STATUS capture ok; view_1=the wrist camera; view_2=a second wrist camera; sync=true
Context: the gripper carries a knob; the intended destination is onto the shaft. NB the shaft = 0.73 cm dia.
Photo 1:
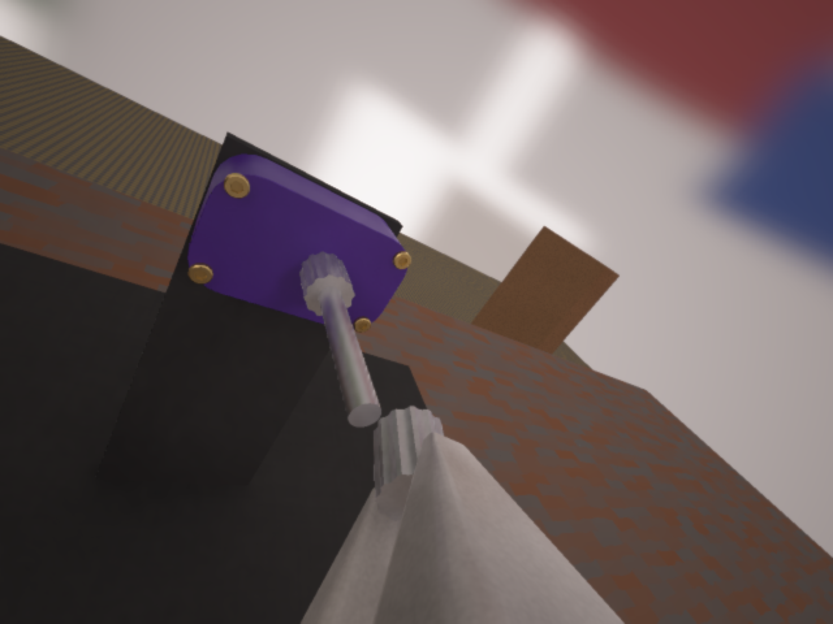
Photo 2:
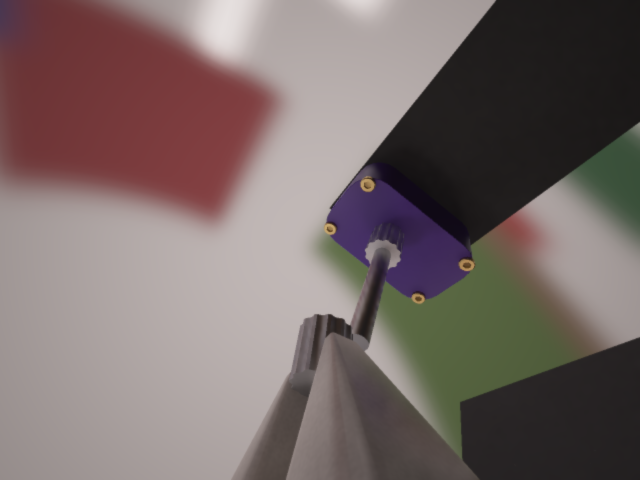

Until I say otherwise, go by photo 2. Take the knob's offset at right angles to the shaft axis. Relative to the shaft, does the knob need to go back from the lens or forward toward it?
Back from the lens, 3.8 mm.
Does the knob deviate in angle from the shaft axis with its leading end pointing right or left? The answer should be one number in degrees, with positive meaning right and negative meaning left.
-13
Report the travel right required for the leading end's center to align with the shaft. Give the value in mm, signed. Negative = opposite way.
9.5
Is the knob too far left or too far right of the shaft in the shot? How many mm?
Left, 9.5 mm
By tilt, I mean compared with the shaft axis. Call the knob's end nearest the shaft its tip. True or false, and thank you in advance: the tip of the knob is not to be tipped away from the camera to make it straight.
False
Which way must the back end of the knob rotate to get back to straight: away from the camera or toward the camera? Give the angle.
Toward the camera, 3°
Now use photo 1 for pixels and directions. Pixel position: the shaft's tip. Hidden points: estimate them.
(365,415)
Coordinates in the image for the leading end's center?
(408,432)
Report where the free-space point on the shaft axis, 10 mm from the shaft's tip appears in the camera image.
(376,454)
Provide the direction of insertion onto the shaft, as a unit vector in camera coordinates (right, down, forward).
[-0.33, -0.55, 0.77]
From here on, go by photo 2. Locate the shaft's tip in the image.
(356,342)
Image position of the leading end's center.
(326,330)
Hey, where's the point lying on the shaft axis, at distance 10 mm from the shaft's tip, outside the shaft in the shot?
(348,371)
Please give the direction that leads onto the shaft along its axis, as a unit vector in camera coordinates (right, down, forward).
[0.33, -0.50, 0.80]
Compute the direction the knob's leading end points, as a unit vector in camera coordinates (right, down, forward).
[0.12, -0.60, 0.79]
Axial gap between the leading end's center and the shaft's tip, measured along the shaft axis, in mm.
3.2 mm
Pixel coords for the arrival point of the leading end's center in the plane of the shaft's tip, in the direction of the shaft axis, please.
(329,322)
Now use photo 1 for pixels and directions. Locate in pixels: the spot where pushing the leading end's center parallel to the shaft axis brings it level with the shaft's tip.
(403,421)
